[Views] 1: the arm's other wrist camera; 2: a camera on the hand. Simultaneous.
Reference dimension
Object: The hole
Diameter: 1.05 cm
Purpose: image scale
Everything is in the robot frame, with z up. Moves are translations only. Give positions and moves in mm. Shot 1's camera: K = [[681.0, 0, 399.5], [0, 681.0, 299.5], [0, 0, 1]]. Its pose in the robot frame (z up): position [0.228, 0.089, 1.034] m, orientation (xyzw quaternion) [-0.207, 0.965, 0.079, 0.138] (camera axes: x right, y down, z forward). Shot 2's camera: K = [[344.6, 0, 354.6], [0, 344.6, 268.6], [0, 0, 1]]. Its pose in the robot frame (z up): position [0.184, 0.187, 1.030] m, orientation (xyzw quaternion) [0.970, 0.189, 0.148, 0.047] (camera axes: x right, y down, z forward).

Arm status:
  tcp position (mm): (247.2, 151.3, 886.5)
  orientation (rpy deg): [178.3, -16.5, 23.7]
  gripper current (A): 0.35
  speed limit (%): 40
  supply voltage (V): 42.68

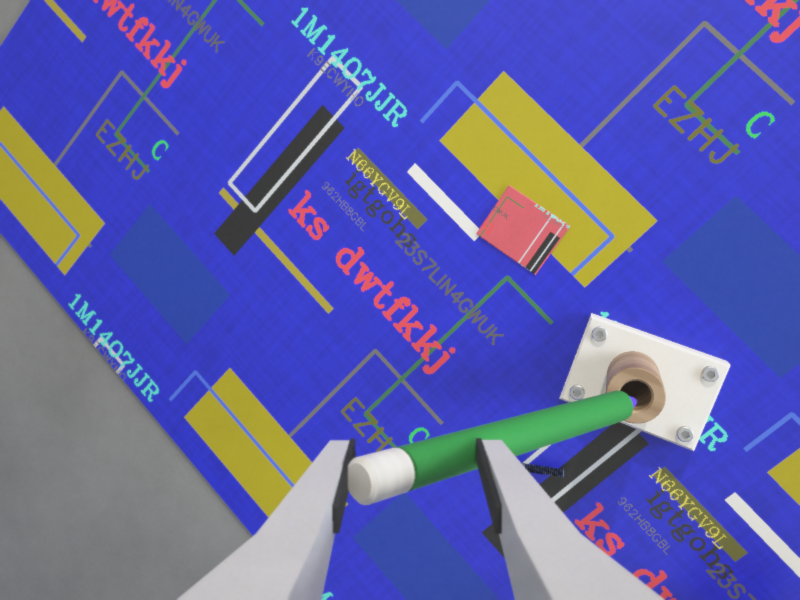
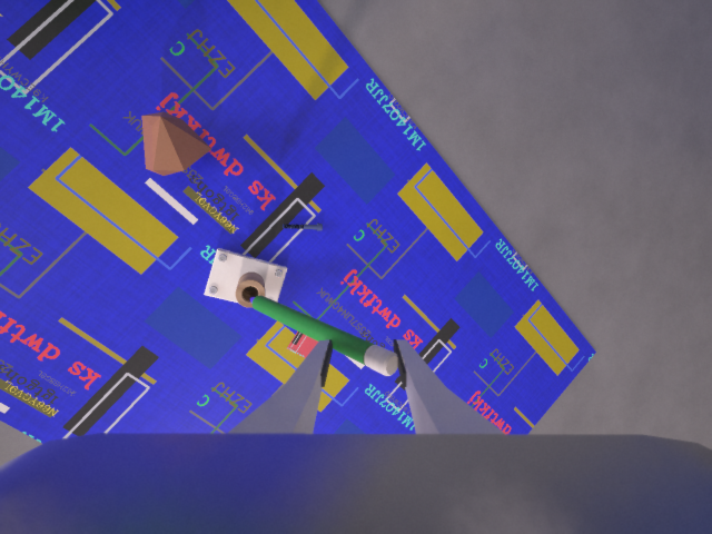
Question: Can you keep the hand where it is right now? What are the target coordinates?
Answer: (247.2, 151.3, 886.5)
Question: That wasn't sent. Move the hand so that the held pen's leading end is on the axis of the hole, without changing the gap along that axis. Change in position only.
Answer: (-0.2, 0.8, 0.0)
